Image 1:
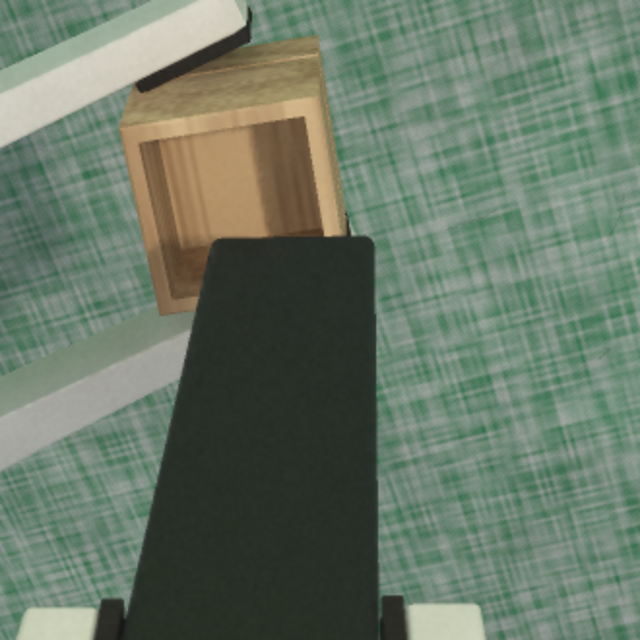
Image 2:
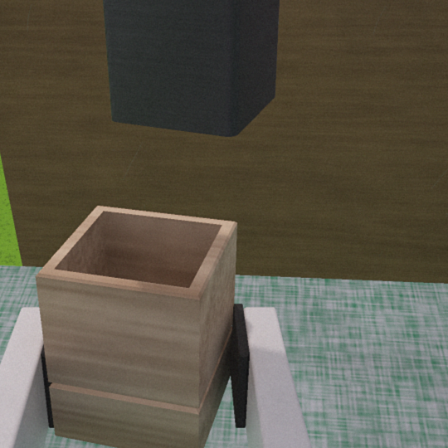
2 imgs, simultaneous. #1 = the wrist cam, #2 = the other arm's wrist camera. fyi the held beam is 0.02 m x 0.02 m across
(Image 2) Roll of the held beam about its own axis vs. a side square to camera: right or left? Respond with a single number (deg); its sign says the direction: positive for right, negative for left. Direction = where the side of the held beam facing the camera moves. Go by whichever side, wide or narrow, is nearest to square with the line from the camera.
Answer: -22.6
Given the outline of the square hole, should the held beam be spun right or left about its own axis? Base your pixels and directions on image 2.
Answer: Right
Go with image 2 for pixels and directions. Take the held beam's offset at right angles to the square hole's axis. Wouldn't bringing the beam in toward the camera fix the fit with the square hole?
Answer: Yes
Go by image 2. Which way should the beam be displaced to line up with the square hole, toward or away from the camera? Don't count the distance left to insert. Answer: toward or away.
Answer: toward
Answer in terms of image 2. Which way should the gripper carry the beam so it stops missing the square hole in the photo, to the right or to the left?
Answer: It should carry it to the left.
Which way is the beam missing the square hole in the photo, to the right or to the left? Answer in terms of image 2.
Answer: It's missing it to the right.
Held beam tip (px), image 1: (294, 314)
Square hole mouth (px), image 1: (236, 210)
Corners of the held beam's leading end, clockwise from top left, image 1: (209, 238), (374, 235), (376, 388), (218, 390)
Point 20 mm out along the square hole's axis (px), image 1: (230, 263)
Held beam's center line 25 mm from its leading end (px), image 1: (286, 397)
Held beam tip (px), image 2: (195, 107)
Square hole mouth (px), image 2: (142, 245)
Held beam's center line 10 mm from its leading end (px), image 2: (195, 41)
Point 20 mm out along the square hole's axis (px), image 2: (137, 128)
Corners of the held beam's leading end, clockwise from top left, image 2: (108, 121), (163, 82), (277, 94), (234, 138)
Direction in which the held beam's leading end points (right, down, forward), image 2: [0.02, 0.84, 0.54]
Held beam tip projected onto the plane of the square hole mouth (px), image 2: (195, 232)
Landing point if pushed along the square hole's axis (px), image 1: (295, 254)
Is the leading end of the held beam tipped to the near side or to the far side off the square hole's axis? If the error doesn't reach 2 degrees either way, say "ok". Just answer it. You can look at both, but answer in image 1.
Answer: ok
